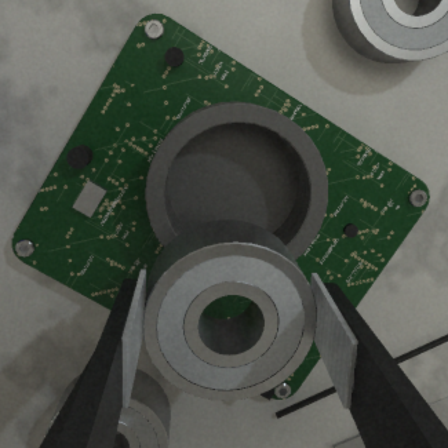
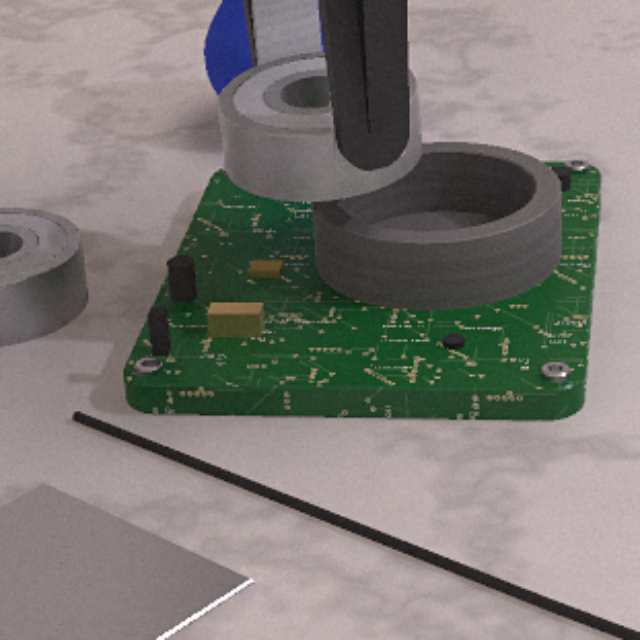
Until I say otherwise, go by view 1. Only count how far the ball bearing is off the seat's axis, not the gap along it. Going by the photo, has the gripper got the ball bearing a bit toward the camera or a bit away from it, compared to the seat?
A bit away from the camera, 22 mm.

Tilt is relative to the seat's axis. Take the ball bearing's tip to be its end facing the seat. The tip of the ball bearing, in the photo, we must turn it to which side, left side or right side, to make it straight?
right

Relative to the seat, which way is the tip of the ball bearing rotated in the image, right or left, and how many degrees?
Left, 2 degrees

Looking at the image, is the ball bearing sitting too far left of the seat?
Yes

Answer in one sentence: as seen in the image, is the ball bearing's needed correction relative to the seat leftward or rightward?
Its needed correction is rightward.

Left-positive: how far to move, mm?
-9 mm

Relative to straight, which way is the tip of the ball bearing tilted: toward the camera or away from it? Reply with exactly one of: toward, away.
toward
